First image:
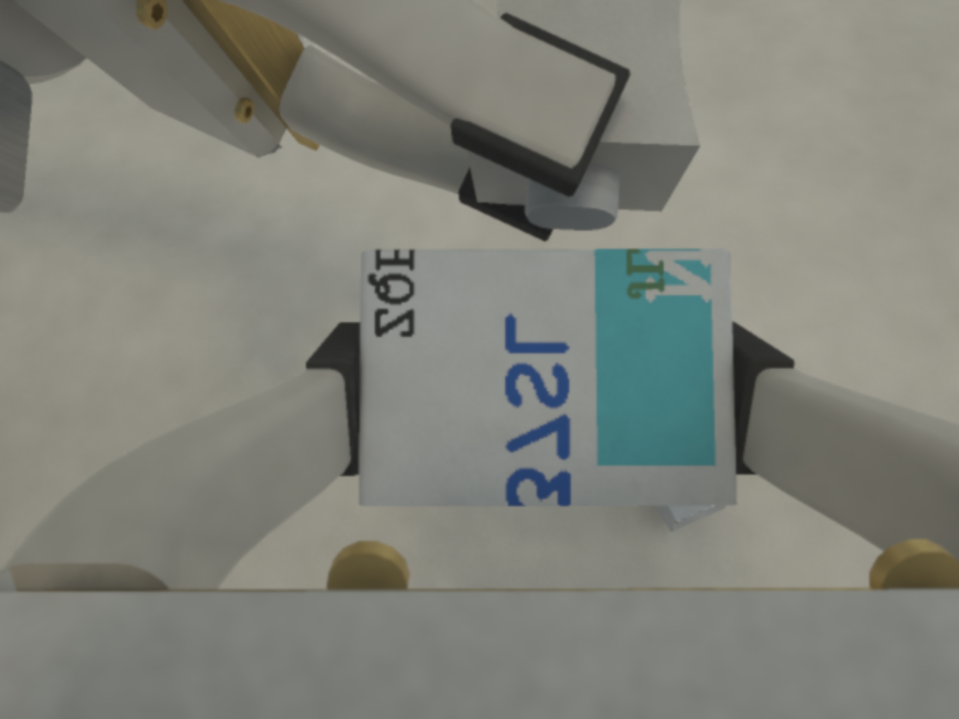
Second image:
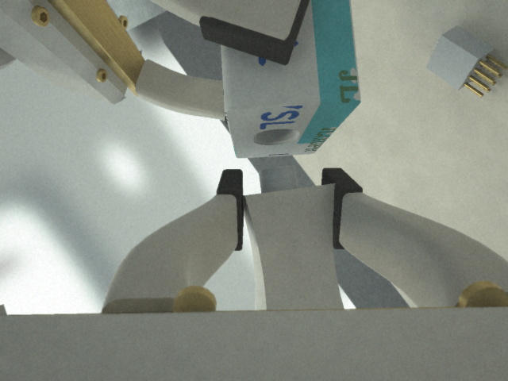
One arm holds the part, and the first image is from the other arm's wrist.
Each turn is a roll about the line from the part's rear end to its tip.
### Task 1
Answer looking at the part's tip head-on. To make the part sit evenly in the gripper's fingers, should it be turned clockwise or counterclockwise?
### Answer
Clockwise

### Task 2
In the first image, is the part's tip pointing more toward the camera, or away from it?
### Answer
Toward
